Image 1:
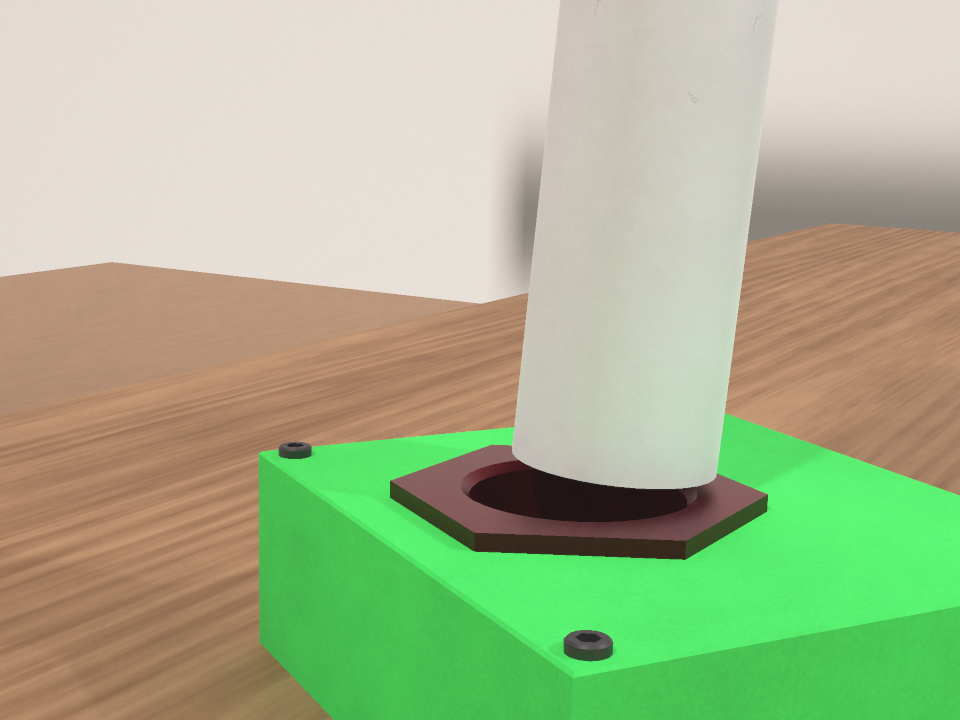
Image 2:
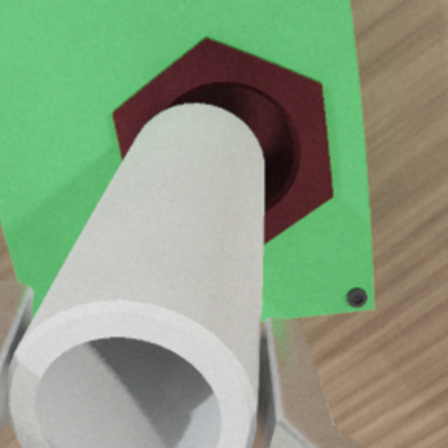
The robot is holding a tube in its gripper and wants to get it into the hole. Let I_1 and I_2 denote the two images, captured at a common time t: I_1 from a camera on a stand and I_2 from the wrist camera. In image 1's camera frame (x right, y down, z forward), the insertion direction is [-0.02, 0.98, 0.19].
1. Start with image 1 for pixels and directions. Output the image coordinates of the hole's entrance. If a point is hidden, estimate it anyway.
(578, 487)
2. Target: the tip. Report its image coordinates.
(613, 461)
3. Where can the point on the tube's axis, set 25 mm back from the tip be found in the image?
(630, 321)
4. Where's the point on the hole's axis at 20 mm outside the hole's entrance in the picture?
(582, 374)
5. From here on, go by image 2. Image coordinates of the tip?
(197, 168)
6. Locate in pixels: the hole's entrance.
(225, 154)
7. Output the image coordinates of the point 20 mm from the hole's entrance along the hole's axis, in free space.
(228, 177)
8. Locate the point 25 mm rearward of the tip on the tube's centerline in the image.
(188, 199)
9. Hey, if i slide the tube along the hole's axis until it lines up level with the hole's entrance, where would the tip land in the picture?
(197, 164)
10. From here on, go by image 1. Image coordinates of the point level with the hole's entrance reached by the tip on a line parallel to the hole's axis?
(612, 480)
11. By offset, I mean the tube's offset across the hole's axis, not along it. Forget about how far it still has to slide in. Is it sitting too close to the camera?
No
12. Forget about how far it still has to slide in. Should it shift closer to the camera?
Yes
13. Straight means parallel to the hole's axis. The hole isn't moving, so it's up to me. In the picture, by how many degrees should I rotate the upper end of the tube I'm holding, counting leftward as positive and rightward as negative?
4°
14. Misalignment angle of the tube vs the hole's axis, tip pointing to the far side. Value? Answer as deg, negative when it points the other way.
-1
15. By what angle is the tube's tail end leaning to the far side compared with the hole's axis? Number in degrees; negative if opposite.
1
